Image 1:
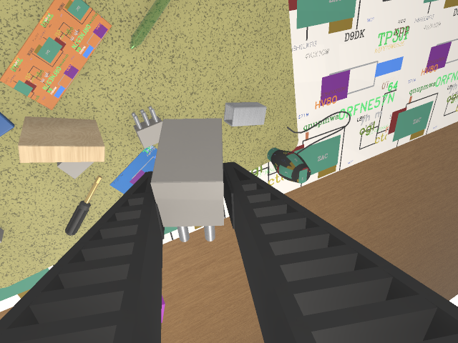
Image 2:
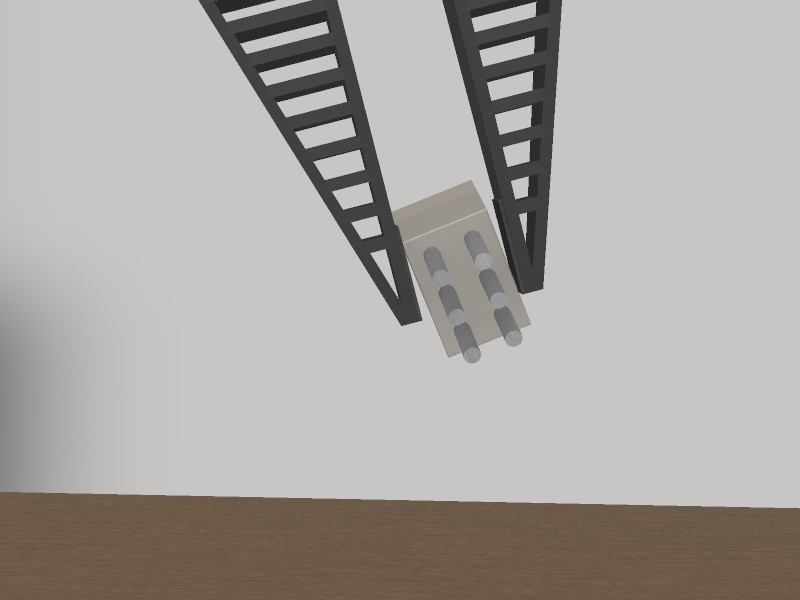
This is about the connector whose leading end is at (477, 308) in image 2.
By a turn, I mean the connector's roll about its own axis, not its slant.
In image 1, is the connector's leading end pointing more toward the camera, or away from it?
Away
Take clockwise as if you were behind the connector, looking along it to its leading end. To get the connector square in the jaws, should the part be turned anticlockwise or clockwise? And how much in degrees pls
Anticlockwise, 8°
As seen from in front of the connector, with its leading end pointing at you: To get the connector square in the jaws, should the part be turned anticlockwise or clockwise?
Clockwise
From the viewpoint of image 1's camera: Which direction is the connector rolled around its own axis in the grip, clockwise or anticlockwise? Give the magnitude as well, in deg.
Clockwise, 8°
